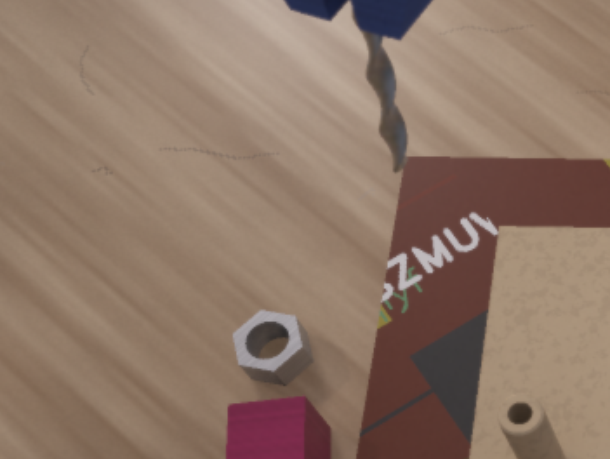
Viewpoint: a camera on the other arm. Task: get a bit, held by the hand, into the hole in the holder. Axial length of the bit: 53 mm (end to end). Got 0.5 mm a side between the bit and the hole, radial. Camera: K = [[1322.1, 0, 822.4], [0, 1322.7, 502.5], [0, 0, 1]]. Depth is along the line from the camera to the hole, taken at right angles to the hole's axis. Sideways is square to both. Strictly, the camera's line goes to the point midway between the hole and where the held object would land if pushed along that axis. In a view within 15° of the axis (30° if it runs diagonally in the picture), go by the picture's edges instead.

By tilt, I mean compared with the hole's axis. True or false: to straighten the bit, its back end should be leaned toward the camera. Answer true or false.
true
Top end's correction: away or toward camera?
toward
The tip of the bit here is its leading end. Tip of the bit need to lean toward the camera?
No
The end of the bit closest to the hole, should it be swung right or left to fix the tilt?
It should be swung right.
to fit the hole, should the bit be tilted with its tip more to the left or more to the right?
right
